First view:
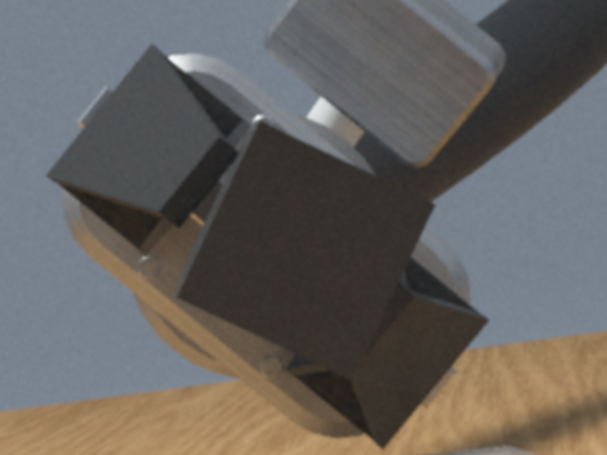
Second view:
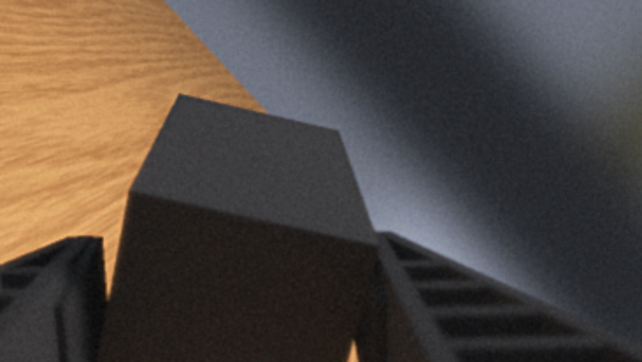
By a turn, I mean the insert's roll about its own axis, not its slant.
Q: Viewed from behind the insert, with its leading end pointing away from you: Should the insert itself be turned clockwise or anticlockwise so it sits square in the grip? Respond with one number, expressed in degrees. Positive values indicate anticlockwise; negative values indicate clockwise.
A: 14
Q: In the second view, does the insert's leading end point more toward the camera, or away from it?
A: Away
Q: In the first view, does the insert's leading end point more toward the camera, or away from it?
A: Toward
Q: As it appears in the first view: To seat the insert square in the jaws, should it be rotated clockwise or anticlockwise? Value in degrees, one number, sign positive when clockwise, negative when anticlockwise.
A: 14
